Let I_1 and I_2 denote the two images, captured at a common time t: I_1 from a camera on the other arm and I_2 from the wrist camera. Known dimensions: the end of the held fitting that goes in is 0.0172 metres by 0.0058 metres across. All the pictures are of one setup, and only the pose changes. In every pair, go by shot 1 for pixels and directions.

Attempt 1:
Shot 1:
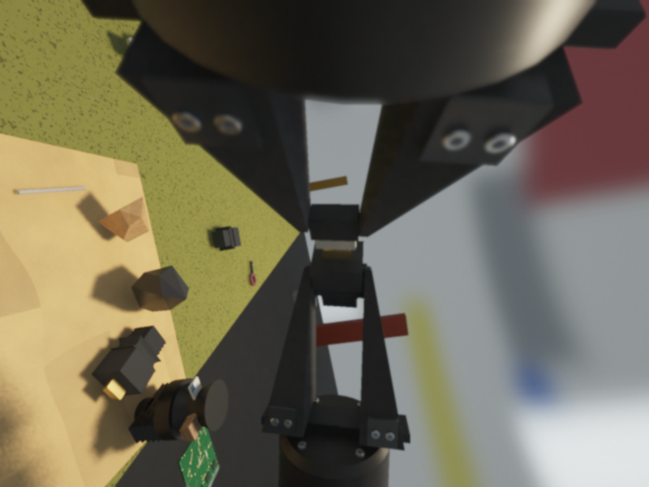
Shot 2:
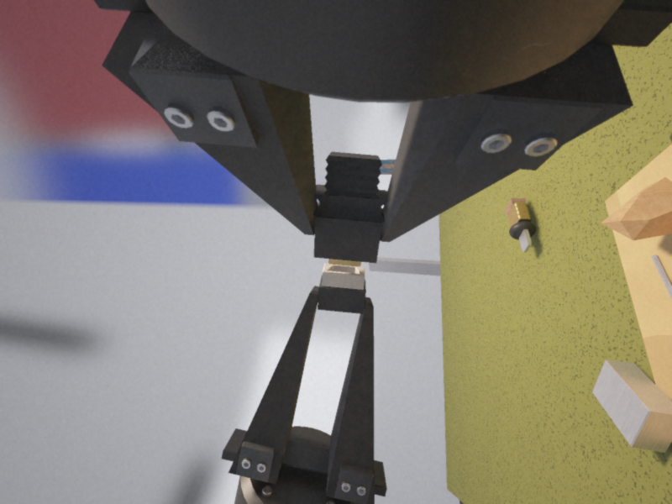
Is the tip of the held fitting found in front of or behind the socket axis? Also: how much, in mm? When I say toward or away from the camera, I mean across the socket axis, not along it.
0.0 mm
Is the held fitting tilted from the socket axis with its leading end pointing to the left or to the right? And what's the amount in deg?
0°
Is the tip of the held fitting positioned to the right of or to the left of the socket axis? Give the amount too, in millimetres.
0.0 mm
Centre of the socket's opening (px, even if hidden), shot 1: x=336, y=242
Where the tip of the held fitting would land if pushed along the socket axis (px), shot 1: x=336, y=242

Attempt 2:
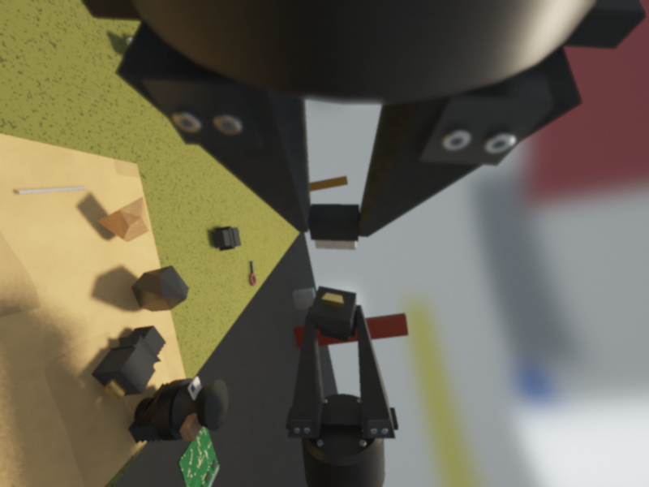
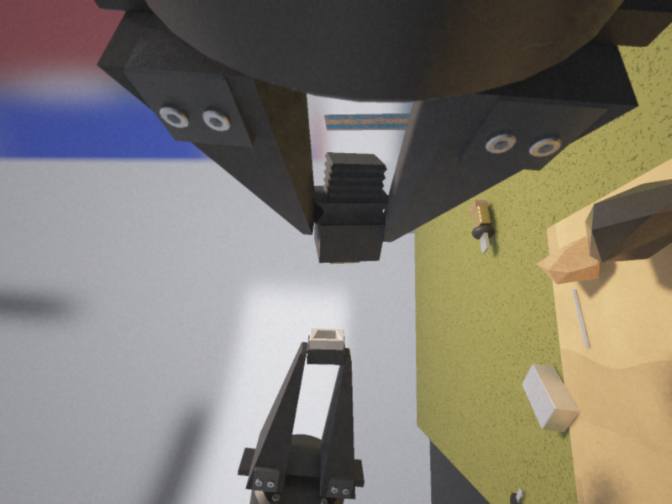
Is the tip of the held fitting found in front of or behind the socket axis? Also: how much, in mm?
Behind, 0.8 mm
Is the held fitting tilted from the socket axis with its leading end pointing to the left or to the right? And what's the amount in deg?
0°
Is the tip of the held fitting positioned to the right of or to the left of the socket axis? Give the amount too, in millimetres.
Left, 5.8 mm
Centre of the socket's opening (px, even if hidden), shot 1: x=336, y=242
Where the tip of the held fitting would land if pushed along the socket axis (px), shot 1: x=326, y=242

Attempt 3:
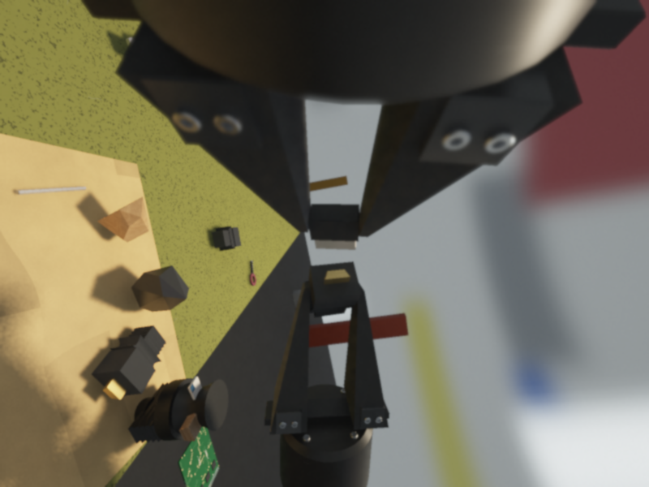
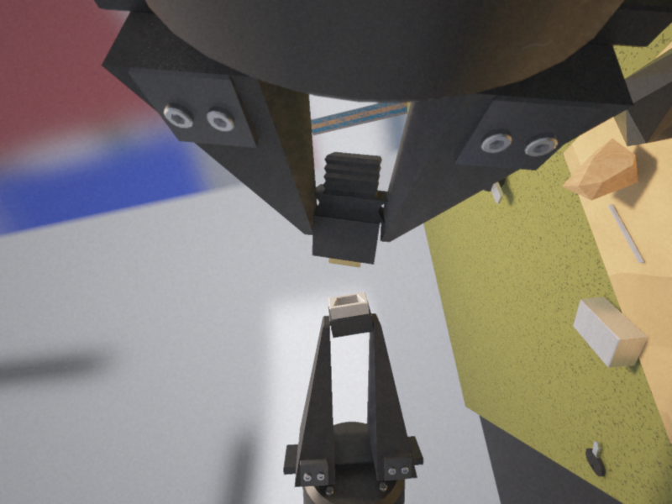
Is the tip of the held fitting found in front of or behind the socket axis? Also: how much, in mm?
In front, 1.8 mm
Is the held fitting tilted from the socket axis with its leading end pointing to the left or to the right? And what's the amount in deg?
Right, 10°
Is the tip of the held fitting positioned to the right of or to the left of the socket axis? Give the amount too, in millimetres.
Left, 1.4 mm
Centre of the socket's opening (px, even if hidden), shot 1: x=336, y=242
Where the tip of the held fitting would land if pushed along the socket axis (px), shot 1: x=334, y=245
